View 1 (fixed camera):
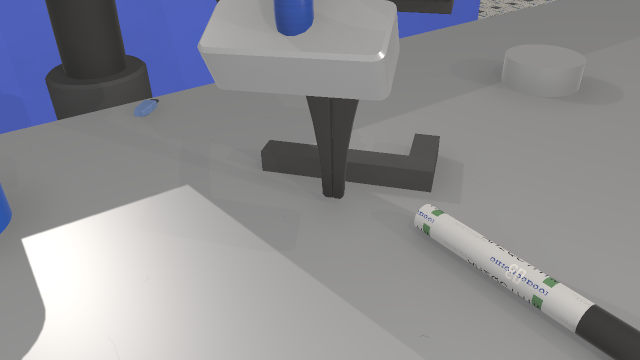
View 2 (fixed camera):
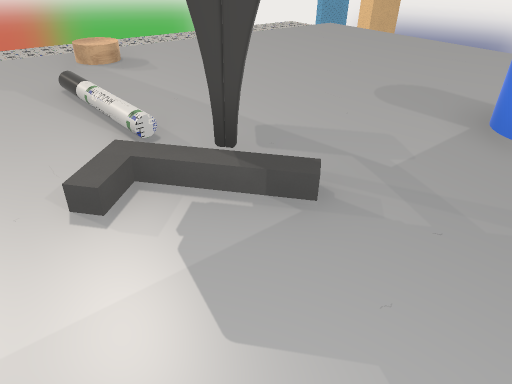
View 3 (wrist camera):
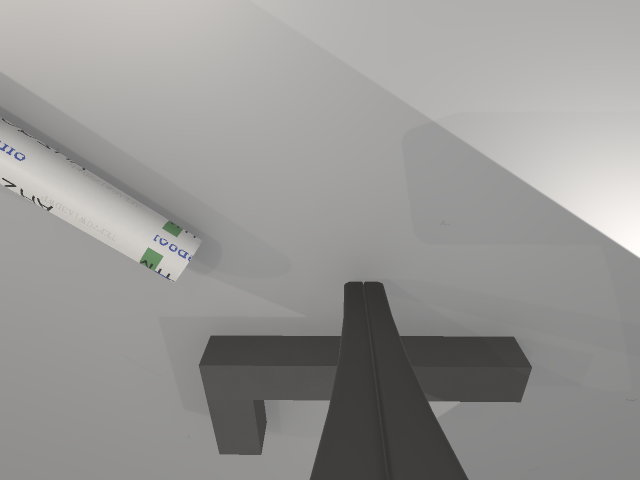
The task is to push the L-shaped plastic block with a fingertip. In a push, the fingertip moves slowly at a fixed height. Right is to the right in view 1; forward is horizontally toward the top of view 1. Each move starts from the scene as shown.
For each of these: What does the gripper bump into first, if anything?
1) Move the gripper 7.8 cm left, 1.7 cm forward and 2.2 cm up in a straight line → Nothing
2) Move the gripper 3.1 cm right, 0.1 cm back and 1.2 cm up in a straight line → Nothing
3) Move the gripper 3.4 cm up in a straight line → Nothing
